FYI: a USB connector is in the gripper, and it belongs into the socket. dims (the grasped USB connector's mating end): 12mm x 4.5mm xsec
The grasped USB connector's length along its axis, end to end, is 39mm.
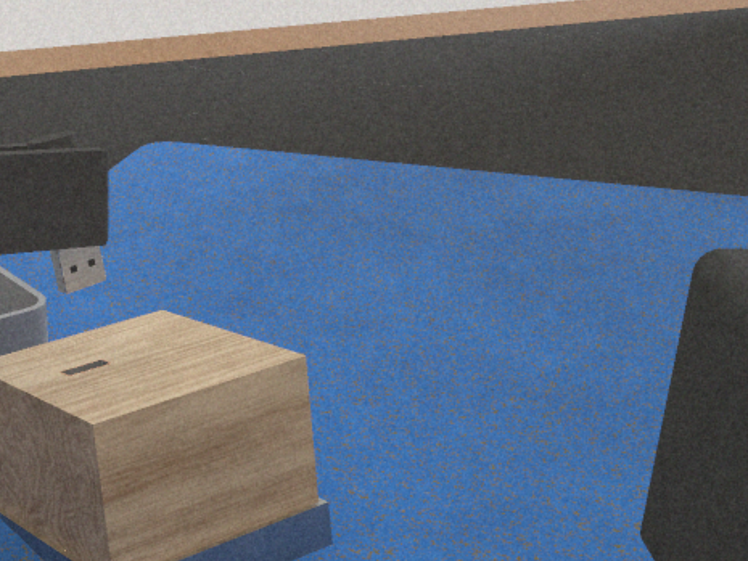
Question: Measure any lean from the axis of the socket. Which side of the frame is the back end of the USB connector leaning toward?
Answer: Left
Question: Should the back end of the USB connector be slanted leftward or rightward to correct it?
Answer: It should be slanted rightward.
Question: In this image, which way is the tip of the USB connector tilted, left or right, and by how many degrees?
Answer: Right, 5 degrees
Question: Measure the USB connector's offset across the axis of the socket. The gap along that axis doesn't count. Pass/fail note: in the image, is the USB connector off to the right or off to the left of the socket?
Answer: Off to the right
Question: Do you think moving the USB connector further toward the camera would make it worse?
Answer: No
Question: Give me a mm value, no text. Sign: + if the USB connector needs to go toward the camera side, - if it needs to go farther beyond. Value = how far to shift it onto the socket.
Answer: 4.4
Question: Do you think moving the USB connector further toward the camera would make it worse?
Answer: No
